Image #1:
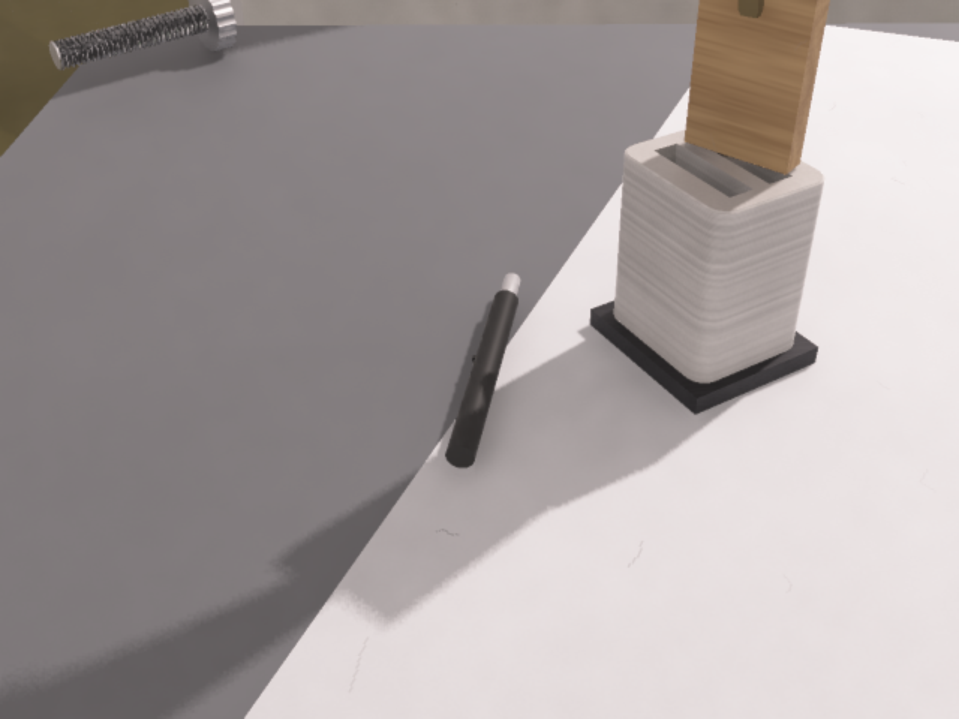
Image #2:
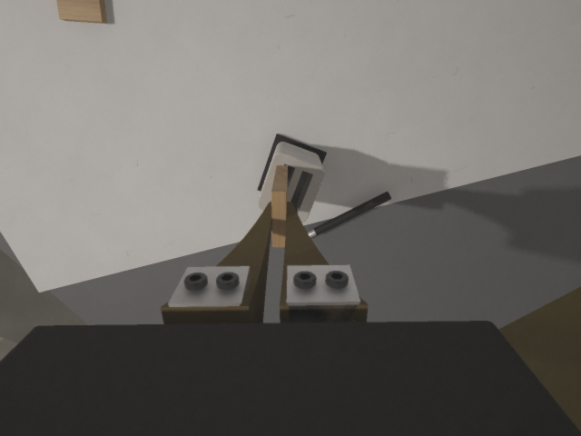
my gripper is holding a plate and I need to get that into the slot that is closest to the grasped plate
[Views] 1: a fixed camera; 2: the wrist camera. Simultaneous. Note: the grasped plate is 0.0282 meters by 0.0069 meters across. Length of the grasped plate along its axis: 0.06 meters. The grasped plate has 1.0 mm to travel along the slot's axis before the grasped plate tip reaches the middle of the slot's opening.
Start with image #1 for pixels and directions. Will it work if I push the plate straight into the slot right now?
Not yet. Turn the plate 20 deg clockwise, as seen from its back end. Then push it straight in.
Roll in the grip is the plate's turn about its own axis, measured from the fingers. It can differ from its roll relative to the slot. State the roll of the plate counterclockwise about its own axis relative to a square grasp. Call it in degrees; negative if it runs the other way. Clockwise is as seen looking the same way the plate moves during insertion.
-1
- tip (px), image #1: (740, 153)
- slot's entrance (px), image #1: (740, 156)
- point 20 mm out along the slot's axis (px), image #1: (751, 79)
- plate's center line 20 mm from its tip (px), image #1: (751, 75)
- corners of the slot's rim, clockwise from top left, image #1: (692, 138), (714, 131), (792, 176), (769, 184)
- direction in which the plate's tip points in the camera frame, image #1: [0.02, 0.79, 0.62]
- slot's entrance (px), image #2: (282, 186)
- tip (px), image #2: (282, 187)
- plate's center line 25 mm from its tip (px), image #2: (281, 198)
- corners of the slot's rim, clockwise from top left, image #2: (284, 163), (295, 167), (280, 208), (269, 204)
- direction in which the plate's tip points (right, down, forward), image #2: [0.00, -0.35, 0.94]
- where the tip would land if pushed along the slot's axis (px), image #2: (282, 186)
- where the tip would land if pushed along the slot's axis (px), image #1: (740, 156)
